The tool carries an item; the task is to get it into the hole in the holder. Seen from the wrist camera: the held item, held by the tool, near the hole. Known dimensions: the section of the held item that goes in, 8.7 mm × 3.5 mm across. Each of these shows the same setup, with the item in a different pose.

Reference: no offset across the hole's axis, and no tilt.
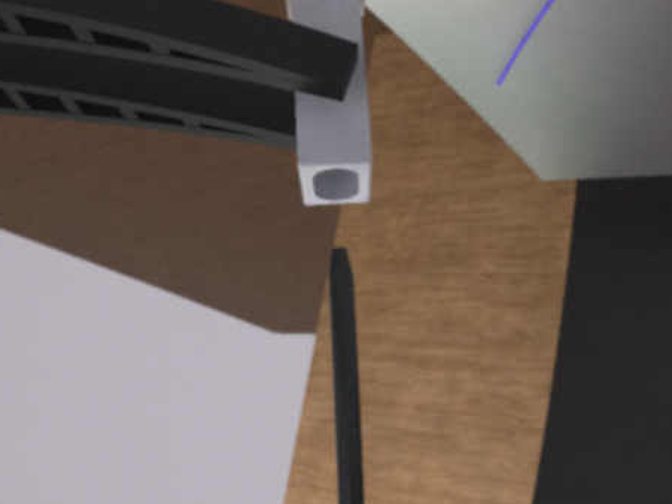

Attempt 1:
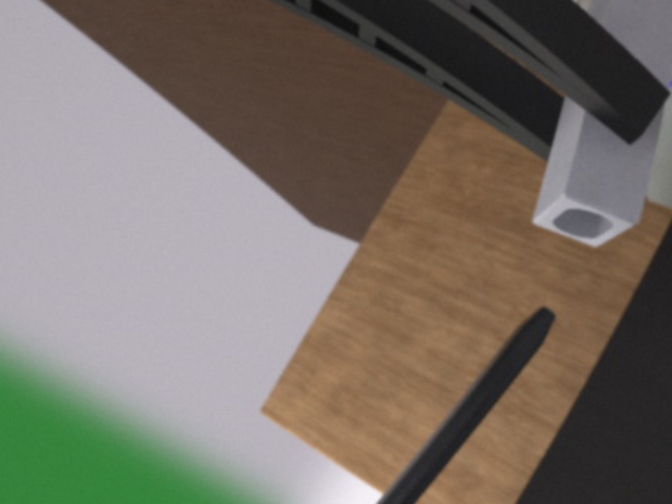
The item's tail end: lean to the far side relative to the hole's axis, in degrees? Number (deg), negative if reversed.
2.2
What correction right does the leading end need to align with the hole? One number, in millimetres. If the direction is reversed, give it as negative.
1.3
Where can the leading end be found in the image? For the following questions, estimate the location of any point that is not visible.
(547, 311)
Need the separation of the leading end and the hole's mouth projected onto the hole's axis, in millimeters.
11.9 mm

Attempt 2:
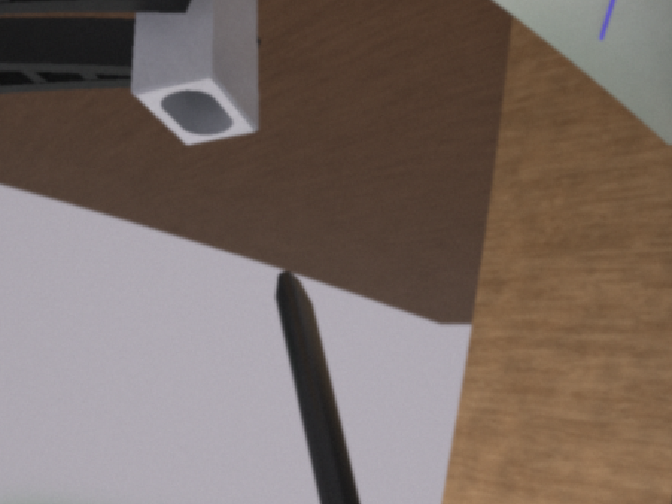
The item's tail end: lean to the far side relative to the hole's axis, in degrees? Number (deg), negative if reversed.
-14.5
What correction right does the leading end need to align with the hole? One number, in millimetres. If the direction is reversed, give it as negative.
-11.8
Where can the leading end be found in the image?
(289, 278)
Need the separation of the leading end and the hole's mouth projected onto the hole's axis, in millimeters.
12.3 mm
